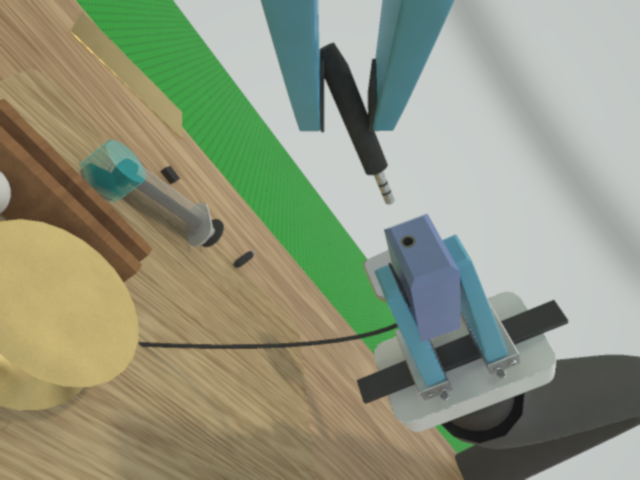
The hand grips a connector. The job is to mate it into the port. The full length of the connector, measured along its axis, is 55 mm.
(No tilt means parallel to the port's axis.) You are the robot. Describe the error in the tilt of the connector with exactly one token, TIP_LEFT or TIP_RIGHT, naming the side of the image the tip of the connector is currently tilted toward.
TIP_RIGHT
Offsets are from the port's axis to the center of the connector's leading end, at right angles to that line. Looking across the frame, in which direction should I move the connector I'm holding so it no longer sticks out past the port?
To the right.
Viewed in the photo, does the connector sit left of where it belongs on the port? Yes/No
Yes
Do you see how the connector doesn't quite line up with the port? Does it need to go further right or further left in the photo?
It needs to go further right.
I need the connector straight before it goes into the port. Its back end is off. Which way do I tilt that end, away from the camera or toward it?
Toward the camera.
